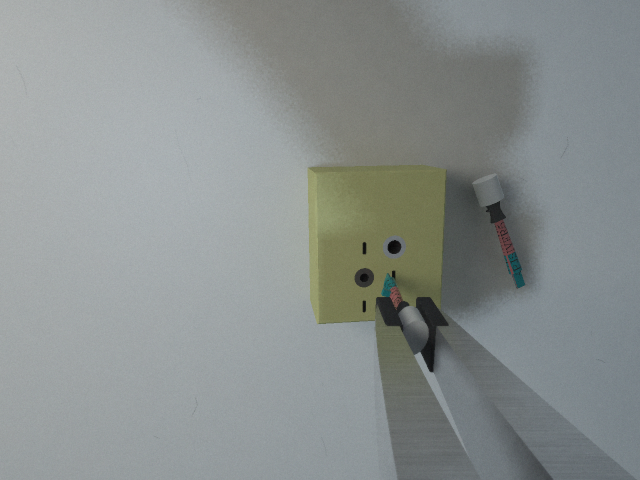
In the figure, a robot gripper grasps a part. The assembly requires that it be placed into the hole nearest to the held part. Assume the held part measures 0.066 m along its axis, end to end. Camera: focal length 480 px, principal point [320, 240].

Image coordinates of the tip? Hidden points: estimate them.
[386, 278]
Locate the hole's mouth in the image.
[393, 276]
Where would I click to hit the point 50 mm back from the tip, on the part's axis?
[405, 319]
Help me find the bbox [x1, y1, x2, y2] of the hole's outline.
[392, 270, 395, 282]
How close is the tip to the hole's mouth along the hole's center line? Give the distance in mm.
2.5 mm
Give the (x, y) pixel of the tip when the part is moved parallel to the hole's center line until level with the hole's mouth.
[385, 276]
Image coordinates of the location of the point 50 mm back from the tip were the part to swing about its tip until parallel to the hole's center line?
[419, 316]
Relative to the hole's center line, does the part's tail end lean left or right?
left
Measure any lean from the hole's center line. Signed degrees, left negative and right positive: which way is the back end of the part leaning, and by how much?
-6°
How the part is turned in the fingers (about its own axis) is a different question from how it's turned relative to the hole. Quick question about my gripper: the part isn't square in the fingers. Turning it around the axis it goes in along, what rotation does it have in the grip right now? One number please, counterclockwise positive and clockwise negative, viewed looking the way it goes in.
-17°
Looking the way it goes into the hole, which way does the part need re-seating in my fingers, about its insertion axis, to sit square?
Counterclockwise
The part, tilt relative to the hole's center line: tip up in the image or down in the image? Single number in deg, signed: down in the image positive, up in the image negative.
-1
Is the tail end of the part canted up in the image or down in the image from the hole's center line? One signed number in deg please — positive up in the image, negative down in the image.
-1
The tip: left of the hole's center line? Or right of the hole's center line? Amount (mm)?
left, 4.4 mm
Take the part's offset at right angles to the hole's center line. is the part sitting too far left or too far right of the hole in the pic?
too far left
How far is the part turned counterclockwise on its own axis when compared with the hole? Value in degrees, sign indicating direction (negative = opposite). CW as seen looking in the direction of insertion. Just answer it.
-18
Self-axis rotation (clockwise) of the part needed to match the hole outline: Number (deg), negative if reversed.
-18
